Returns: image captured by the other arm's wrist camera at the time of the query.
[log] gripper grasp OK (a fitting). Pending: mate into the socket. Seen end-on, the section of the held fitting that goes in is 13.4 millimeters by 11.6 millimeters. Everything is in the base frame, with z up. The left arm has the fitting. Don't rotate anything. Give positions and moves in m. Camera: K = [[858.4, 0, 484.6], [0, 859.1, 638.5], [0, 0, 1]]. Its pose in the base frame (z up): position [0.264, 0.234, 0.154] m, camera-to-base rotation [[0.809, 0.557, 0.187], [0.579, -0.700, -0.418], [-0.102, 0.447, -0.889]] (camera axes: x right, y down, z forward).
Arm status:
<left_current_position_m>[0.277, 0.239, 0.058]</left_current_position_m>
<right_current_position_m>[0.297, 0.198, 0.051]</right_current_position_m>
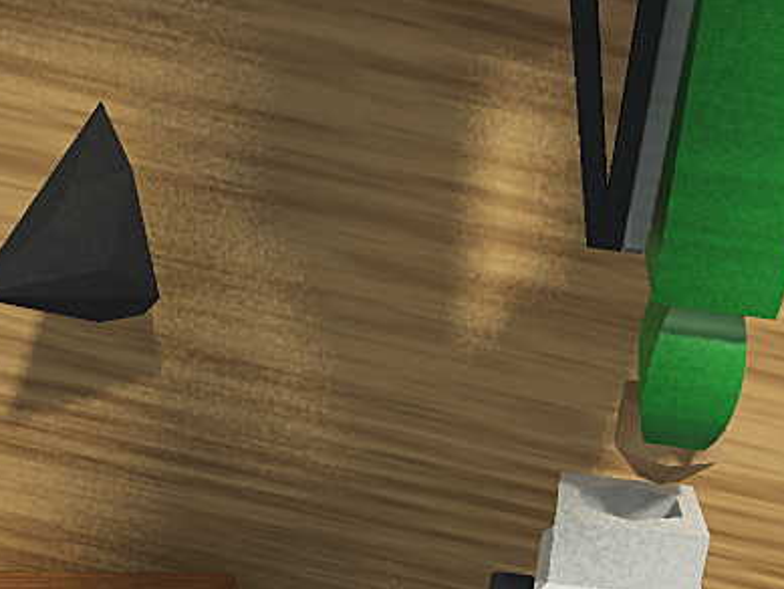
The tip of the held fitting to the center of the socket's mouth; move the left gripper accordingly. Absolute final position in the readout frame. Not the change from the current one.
[0.276, 0.235, 0.061]
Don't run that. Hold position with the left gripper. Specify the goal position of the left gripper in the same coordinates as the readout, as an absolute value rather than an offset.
[0.277, 0.239, 0.058]
